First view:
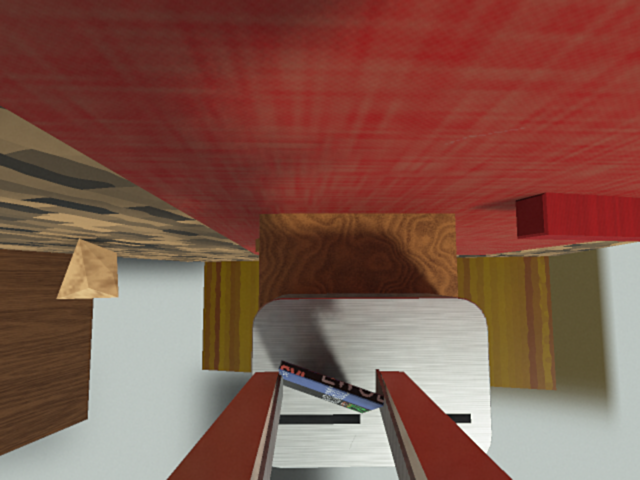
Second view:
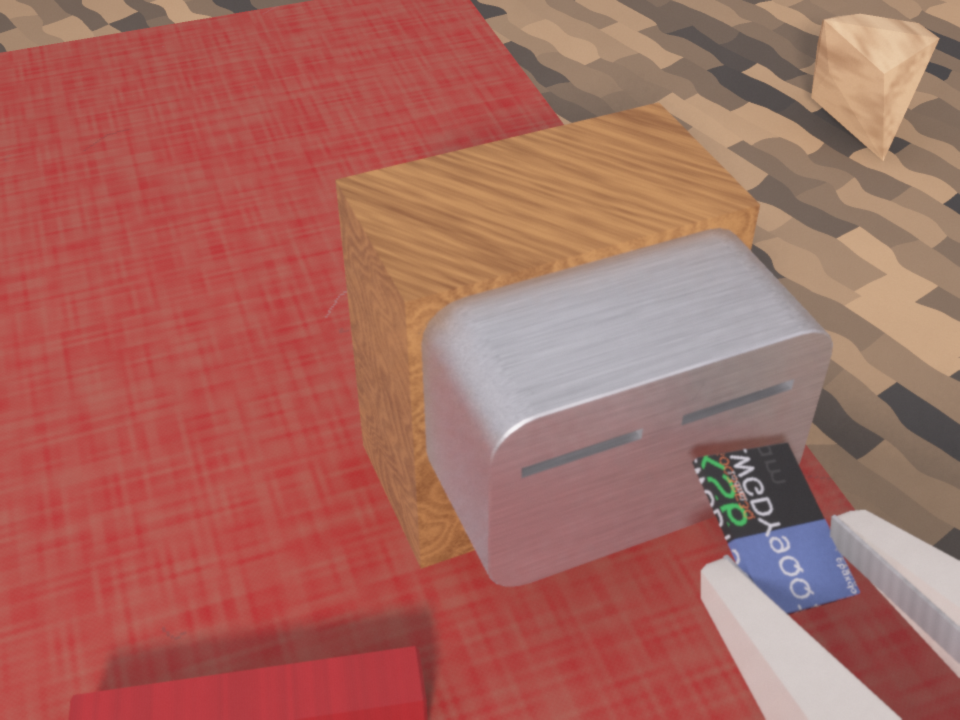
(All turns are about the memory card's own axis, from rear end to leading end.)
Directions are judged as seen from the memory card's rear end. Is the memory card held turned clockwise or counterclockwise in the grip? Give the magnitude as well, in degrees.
clockwise, 19°
